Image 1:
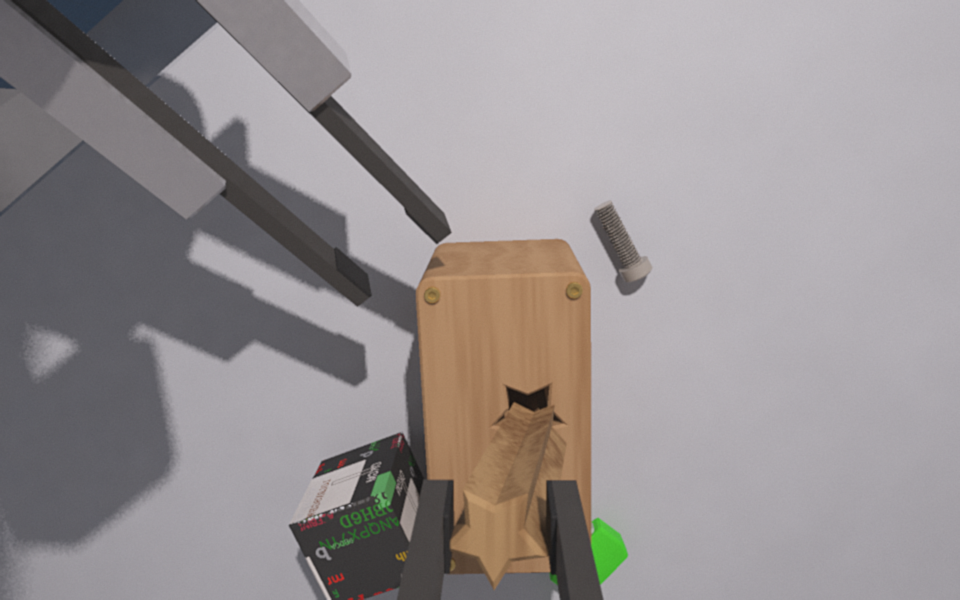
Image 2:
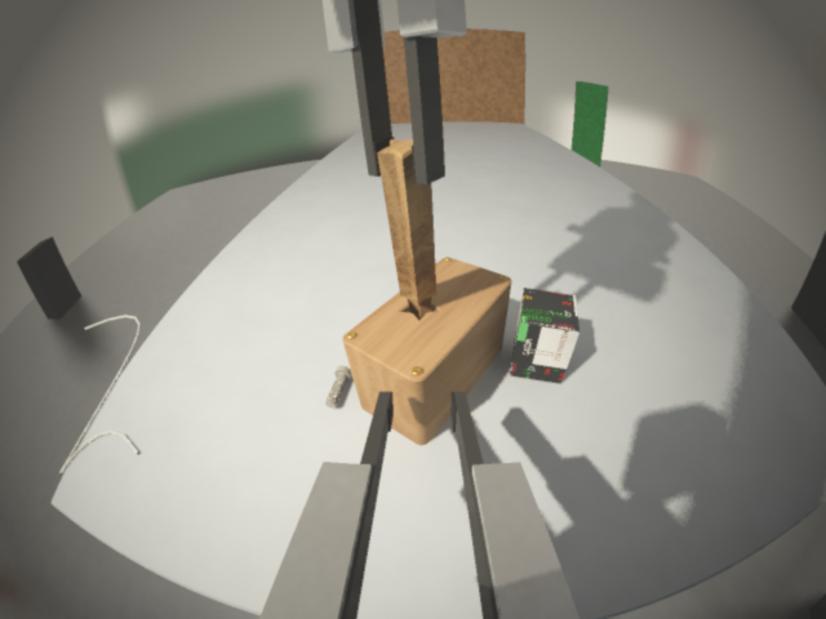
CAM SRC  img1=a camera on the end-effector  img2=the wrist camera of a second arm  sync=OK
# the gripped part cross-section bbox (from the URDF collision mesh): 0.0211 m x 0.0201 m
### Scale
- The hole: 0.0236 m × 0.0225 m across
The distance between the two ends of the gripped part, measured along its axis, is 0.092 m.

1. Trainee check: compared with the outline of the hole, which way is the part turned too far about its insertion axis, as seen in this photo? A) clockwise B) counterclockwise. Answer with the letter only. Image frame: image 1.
A
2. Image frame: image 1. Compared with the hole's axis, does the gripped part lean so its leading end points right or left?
right
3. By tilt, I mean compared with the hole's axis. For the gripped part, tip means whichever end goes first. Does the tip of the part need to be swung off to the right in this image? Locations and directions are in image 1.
No.
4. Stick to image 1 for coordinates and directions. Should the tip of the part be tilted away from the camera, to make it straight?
No
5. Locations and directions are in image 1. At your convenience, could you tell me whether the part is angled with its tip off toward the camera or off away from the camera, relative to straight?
Away
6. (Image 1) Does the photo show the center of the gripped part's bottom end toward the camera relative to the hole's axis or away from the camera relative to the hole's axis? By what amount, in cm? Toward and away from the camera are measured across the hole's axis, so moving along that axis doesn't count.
0.2 cm away
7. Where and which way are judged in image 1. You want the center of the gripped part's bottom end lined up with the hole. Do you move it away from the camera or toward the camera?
toward
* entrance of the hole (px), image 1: (528, 415)
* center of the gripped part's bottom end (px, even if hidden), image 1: (534, 430)
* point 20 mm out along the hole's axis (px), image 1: (531, 441)
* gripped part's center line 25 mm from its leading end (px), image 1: (526, 450)
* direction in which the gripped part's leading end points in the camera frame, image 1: [0.16, -0.05, 0.99]
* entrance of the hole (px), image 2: (419, 306)
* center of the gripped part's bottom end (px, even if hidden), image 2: (418, 292)
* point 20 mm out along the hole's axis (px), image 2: (418, 278)
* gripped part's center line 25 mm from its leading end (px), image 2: (415, 262)
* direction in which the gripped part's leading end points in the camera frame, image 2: [0.08, 0.61, 0.79]
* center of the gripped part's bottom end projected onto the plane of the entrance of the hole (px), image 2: (419, 304)
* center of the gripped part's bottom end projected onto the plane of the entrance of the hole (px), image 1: (532, 419)
